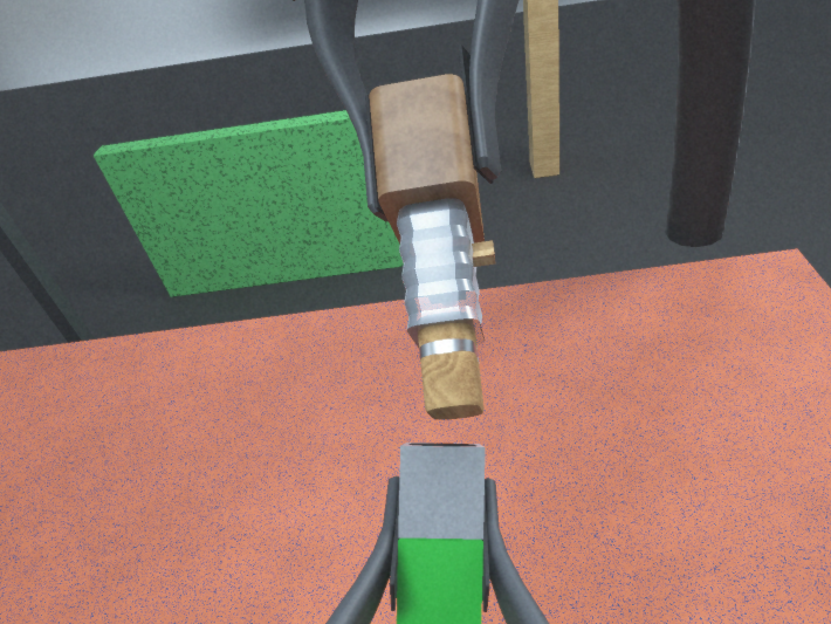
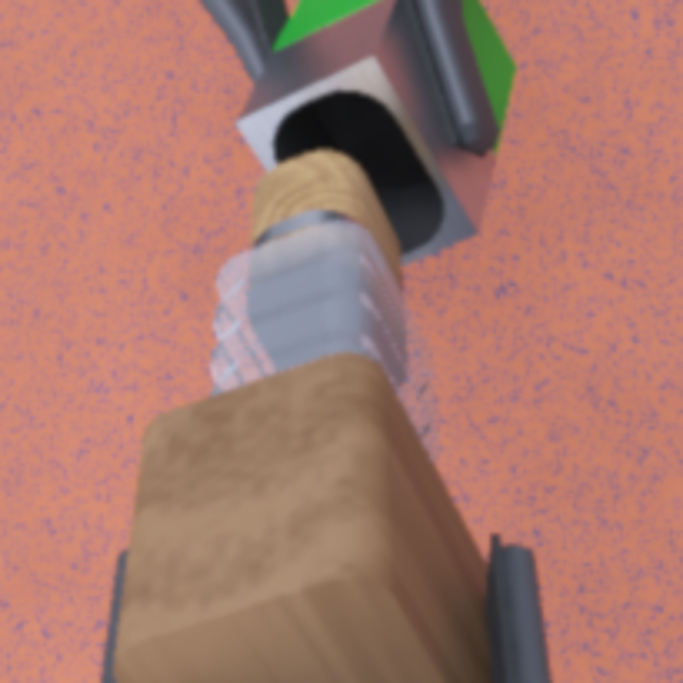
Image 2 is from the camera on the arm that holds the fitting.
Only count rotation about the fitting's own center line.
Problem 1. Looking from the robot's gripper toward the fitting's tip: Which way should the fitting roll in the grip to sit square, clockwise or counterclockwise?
Clockwise
